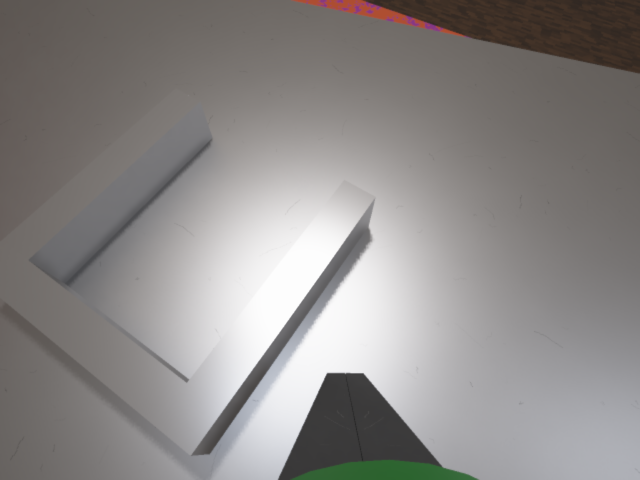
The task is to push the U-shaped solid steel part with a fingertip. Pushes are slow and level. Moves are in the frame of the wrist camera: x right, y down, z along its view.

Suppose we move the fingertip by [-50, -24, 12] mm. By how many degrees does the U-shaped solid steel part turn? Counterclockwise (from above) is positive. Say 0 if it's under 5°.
0

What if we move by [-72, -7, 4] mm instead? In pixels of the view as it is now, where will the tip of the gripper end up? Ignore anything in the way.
[157, 356]

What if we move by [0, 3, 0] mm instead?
[344, 385]

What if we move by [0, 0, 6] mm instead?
[343, 372]
